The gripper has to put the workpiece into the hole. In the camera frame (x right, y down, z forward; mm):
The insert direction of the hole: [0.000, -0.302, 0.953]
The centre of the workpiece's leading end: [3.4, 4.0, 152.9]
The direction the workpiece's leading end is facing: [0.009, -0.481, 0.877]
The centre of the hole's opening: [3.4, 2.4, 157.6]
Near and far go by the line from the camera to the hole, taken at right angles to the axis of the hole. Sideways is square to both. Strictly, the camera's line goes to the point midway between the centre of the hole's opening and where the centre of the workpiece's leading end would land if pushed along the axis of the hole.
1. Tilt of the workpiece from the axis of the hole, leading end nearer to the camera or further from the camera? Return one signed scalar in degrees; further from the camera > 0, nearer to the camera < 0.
-11

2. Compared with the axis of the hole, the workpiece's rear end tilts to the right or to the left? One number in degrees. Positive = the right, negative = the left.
-1

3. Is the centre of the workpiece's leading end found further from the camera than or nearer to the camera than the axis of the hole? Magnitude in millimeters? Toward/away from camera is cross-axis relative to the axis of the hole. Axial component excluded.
0.0 mm
